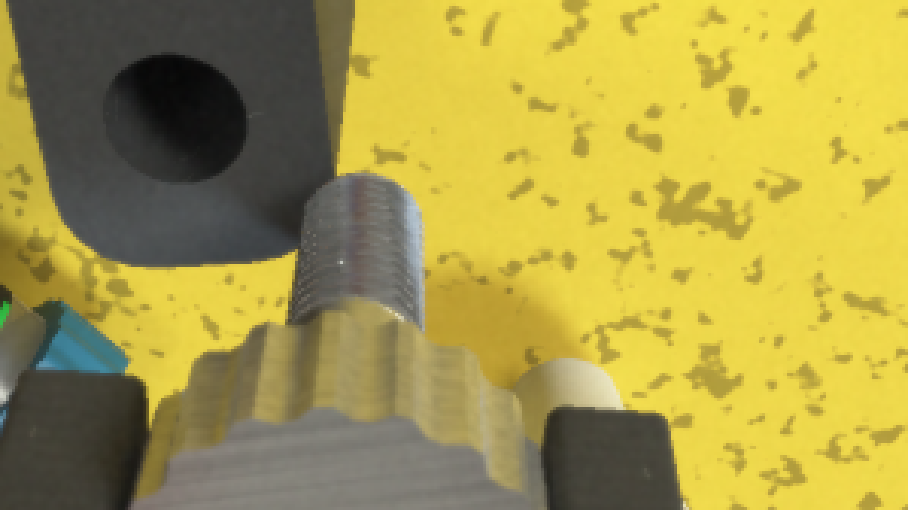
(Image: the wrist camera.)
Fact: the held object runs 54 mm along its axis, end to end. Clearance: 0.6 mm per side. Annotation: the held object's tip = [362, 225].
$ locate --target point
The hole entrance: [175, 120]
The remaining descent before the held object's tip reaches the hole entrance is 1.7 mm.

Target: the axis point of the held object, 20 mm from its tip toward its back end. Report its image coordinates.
[354, 331]

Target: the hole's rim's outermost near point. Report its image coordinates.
[185, 55]

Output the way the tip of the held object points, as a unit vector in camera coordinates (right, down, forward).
[-0.04, -0.49, 0.87]

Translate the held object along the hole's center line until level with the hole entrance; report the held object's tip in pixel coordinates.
[363, 217]

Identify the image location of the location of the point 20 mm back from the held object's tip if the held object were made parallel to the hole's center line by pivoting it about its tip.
[353, 340]

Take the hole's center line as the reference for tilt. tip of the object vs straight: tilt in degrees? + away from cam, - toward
+3°

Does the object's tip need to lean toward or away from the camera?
It needs to lean toward the camera.

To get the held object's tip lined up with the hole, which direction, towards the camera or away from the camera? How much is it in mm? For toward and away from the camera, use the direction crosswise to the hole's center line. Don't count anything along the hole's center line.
6.1 mm towards

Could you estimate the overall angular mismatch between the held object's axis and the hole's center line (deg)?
3
